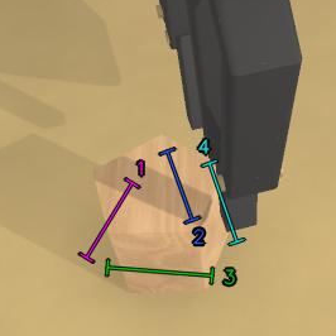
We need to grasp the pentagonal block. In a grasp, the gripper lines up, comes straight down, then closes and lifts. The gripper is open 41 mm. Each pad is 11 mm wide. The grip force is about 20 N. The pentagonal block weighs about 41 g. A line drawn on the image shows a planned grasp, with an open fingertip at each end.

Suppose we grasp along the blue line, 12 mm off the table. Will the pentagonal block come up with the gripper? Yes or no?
No
